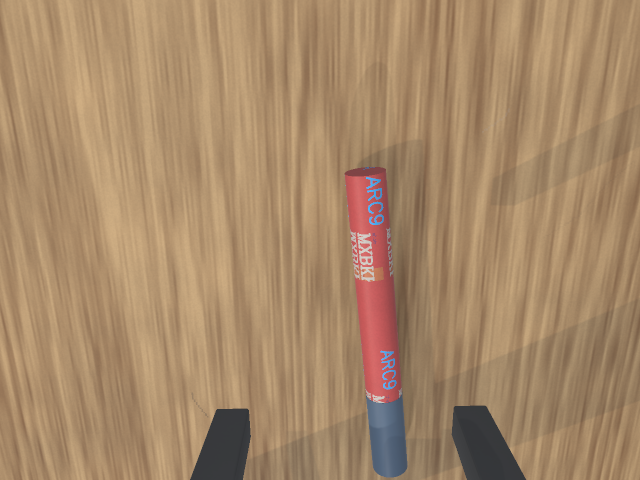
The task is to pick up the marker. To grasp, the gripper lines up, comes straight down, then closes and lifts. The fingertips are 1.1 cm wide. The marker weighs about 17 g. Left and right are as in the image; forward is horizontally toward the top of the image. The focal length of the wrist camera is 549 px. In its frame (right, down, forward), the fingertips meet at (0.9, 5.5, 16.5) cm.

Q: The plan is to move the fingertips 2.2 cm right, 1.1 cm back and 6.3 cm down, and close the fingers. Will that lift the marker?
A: No.

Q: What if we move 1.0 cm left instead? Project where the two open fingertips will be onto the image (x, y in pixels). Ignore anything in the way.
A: (216, 423) and (418, 421)

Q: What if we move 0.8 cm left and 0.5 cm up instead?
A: (220, 433) and (428, 431)

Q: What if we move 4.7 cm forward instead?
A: (242, 278) and (466, 275)

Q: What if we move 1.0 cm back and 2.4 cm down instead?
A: (259, 403) and (434, 401)

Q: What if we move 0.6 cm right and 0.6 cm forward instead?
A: (267, 406) and (473, 404)

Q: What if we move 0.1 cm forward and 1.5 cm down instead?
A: (255, 391) and (442, 389)
